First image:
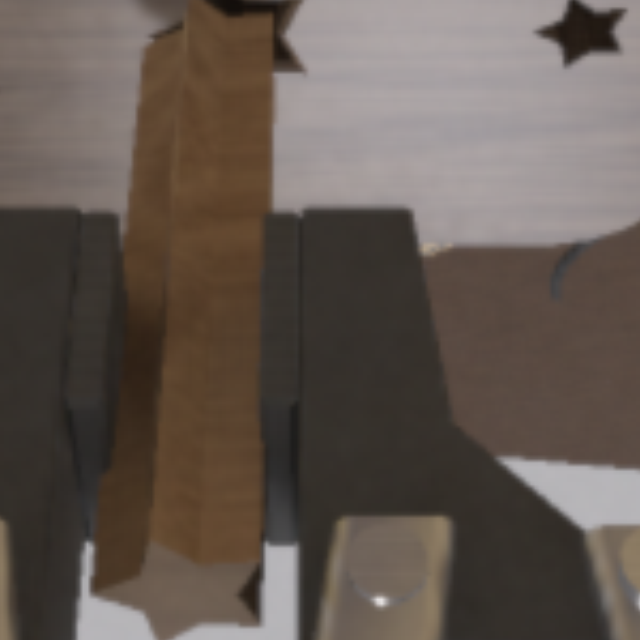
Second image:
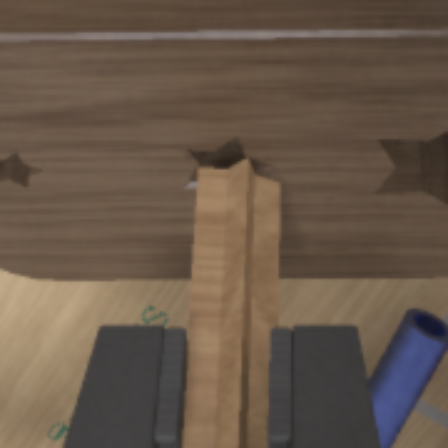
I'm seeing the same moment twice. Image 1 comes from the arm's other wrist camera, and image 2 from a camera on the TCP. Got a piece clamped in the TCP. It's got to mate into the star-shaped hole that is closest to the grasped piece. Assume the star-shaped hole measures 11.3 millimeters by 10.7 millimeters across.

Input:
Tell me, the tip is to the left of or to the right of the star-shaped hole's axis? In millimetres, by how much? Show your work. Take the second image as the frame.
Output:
Tip at (235, 183), star-shaped hole at (225, 168)
Gap along the axis ≈ 1.9 mm
Pushed straight in, it lands at (236, 171)
Its miss has a component of 11.6 px to the right
Scale that way ≈ 7.71 px/mm
Offset = 11.6 / 7.71 = 1.5 mm
So: right, 1.5 mm
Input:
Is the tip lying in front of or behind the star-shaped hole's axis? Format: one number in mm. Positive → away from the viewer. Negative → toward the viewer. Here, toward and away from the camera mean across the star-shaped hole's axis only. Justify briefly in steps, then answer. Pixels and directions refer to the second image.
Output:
The second image: tip at (235, 183), star-shaped hole at (225, 168)
The first image: tip at (215, 46), star-shaped hole at (235, 35)
Let g be the gap along the axis, d the offset away from the second image's camera, and s the offset to the right in the second image
s ≈ 1.5 mm
In the second image it looks 1.8 mm out along the axis: 0.8 g + 0.61 d = 1.8
In the first image it looks 0.9 mm out along the axis: 0.66 g - 0.75 d - 0.01 s = 0.9
Solving: g = 1.9 mm, d = 0.5 mm
So: 0.5
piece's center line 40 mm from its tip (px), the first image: (191, 463)
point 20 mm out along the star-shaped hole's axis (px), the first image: (226, 218)
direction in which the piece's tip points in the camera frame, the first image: [0.00, -0.62, 0.79]
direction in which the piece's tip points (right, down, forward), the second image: [0.00, -0.79, 0.61]
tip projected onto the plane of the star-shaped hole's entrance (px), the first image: (216, 30)
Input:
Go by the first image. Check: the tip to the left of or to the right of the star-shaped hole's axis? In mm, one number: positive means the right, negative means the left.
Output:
-1.5
